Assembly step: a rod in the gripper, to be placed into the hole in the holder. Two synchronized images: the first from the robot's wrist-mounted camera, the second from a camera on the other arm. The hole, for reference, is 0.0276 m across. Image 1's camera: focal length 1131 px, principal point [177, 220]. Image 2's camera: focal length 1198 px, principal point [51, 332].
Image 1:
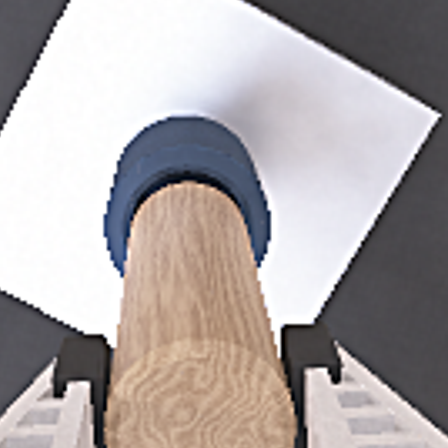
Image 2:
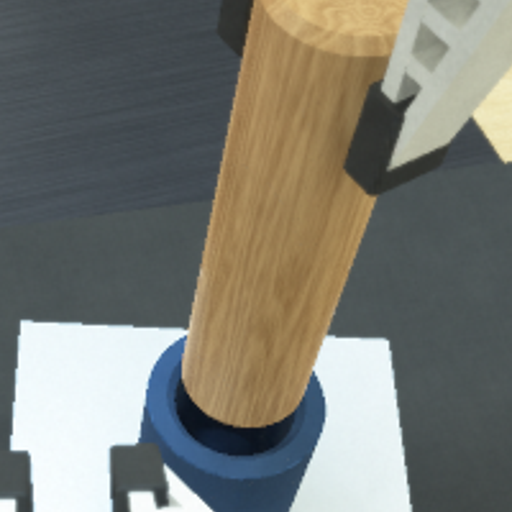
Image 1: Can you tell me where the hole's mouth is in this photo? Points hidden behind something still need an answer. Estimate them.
[187, 228]
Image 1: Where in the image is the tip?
[188, 237]
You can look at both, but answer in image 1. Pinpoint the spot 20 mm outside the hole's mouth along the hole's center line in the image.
[188, 250]
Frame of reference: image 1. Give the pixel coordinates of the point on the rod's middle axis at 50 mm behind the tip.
[192, 304]
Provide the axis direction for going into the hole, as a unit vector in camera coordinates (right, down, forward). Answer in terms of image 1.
[-0.01, -0.24, 0.97]
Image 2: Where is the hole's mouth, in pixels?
[236, 398]
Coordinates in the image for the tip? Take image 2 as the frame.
[242, 378]
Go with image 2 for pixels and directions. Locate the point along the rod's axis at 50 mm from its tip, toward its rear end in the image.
[282, 235]
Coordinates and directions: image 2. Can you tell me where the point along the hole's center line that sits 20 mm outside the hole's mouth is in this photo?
[249, 349]
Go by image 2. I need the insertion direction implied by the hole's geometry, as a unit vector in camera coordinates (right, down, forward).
[-0.02, 0.57, 0.82]
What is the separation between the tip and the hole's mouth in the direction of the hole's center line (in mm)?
8.7 mm
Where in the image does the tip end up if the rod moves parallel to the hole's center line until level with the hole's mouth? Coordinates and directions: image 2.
[236, 398]
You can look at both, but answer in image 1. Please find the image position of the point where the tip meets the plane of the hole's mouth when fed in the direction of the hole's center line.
[187, 228]
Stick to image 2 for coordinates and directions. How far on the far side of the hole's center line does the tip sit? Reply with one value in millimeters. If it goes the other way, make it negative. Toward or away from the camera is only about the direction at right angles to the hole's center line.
-0.1
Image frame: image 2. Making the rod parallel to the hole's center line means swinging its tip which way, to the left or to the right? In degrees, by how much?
0°
